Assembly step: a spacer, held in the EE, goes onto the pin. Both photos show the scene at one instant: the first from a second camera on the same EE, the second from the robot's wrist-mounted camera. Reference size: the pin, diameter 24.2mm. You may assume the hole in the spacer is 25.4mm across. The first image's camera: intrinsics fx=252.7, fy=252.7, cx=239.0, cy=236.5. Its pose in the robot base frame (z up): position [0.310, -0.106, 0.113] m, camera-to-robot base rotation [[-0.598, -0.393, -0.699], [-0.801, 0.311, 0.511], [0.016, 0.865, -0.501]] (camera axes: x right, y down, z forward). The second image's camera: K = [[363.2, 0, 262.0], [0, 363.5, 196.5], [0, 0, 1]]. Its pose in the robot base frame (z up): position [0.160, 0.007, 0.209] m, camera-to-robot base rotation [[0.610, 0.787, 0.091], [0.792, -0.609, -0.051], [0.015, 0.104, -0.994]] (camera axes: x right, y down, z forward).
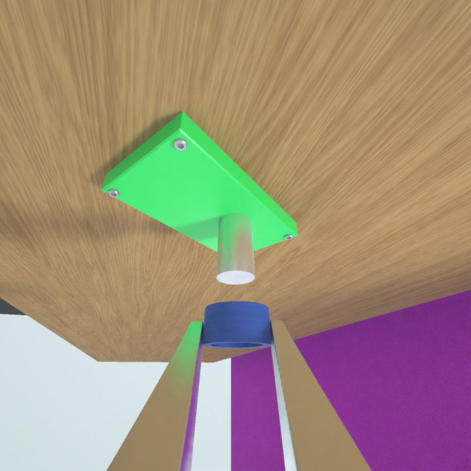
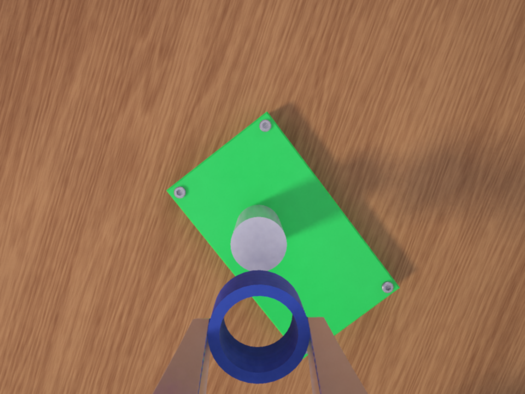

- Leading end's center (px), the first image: (236, 308)
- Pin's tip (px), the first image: (235, 278)
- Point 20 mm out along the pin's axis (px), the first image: (235, 310)
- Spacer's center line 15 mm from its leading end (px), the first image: (236, 340)
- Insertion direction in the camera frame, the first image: [-0.02, -0.87, 0.50]
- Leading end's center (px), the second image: (258, 313)
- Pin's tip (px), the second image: (258, 244)
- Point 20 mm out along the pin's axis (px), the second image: (258, 257)
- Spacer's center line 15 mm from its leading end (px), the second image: (258, 331)
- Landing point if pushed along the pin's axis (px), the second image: (257, 289)
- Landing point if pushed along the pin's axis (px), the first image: (236, 265)

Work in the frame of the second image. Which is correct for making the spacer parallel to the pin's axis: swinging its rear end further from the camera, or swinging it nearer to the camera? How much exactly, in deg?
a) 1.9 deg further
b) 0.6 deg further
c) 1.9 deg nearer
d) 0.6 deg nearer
a

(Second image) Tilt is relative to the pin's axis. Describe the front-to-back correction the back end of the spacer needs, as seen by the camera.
Leaning away from the camera

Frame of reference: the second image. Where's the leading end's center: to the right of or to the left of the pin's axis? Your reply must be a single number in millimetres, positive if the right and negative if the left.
-0.6

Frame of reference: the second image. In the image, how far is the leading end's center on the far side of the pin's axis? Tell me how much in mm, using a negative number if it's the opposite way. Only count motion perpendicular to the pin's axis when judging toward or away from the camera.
20.0

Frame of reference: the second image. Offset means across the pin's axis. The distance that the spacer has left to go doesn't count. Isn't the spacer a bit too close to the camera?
No
